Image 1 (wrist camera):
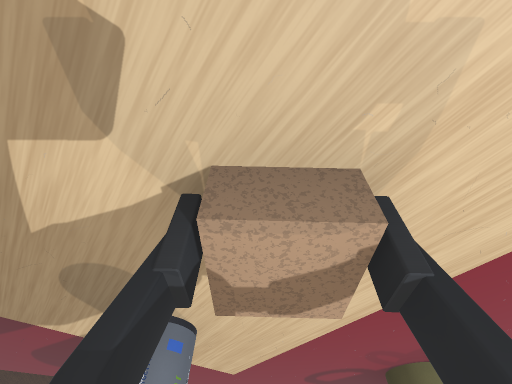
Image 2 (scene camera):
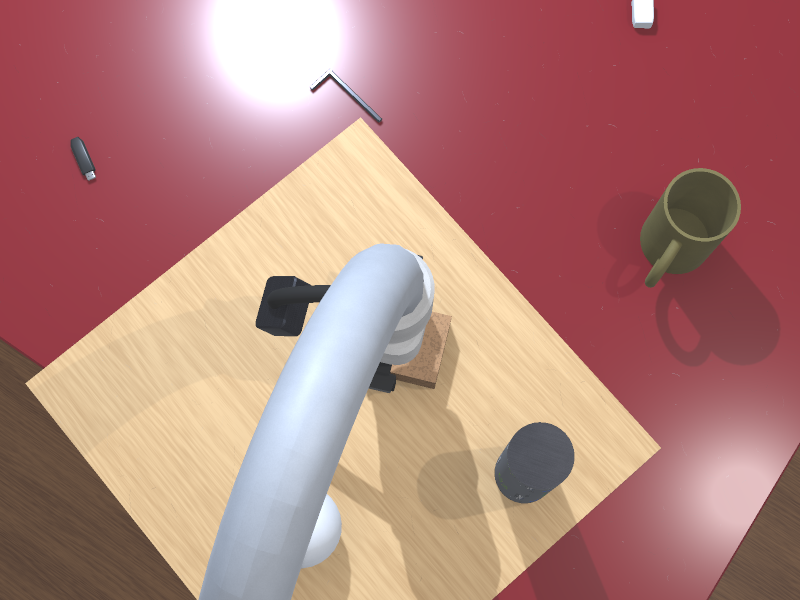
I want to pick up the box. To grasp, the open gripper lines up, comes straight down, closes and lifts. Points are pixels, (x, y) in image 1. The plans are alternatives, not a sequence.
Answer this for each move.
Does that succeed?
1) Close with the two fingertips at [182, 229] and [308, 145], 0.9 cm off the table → No.
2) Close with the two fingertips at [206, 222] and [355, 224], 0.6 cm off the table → Yes.
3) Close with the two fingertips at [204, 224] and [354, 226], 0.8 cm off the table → Yes.
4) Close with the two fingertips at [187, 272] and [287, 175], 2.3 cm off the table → No.
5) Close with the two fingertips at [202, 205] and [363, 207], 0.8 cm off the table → Yes.
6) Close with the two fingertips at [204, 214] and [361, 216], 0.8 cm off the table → Yes.
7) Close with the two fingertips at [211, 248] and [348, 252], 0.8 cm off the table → Yes.
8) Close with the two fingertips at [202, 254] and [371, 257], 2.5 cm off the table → Yes.
